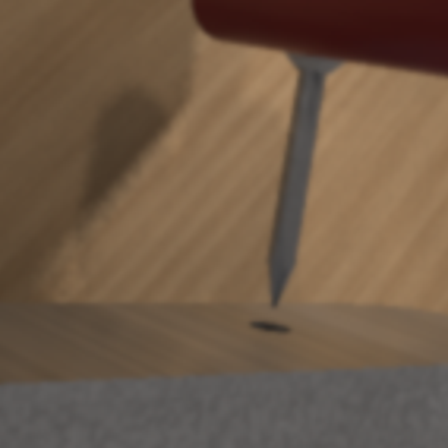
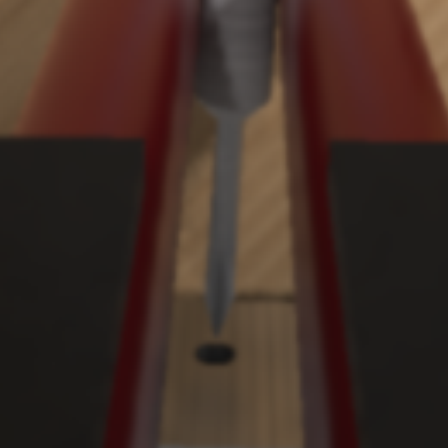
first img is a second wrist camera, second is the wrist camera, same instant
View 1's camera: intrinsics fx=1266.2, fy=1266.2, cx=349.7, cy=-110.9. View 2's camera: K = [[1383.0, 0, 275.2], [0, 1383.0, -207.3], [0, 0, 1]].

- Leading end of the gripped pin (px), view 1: (273, 307)
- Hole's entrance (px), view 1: (270, 327)
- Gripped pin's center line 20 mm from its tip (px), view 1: (307, 103)
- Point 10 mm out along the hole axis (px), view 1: (287, 223)
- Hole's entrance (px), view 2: (215, 353)
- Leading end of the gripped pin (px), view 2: (216, 336)
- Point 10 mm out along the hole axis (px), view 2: (219, 260)
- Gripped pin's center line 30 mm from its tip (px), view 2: (236, 46)
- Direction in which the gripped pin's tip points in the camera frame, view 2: [-0.07, 0.99, 0.15]
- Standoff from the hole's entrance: 2 mm
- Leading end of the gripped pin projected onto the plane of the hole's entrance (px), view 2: (215, 353)
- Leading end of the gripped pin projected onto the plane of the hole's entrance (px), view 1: (270, 327)
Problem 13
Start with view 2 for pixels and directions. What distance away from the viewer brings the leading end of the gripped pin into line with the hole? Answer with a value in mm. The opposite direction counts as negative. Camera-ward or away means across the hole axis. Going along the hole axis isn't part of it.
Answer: 0
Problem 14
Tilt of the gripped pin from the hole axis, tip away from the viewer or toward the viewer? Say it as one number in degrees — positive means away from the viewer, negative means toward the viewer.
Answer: -1
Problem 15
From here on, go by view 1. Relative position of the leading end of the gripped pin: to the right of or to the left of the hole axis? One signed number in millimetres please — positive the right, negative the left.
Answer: 0
